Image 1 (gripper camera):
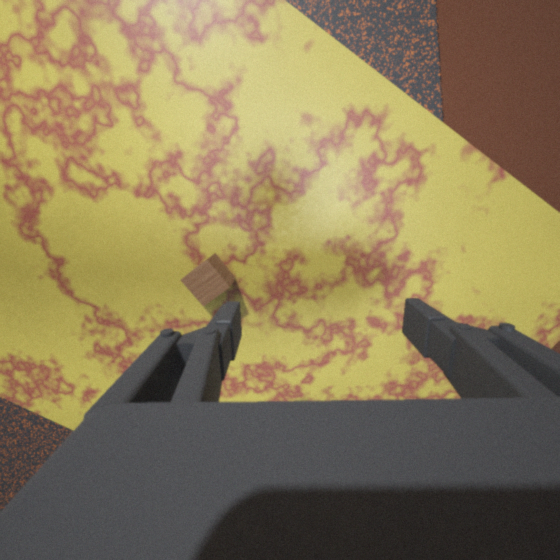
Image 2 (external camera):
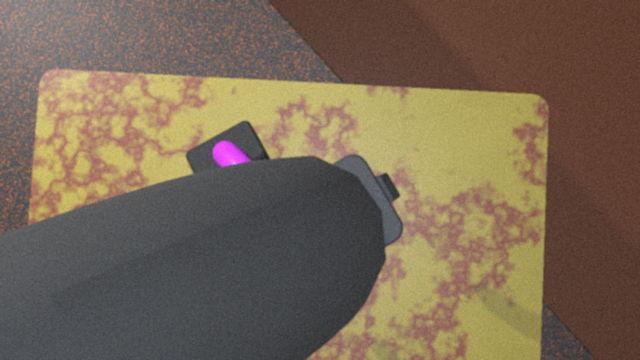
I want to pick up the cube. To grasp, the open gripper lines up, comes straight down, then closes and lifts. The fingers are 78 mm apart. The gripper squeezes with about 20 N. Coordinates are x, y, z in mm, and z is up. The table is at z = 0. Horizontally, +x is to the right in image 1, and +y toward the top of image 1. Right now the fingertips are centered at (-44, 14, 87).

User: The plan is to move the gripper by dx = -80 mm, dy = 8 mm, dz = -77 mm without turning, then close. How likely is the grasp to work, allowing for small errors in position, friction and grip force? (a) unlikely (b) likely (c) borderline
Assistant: c

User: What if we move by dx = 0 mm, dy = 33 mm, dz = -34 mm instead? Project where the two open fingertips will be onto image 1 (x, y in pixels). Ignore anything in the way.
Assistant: (247, 240) and (385, 237)

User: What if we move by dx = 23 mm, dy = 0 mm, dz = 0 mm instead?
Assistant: (287, 318) and (450, 315)

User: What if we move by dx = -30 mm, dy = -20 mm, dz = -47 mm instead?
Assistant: (206, 317) and (324, 315)

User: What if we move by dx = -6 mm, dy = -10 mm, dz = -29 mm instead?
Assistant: (238, 314) and (369, 312)
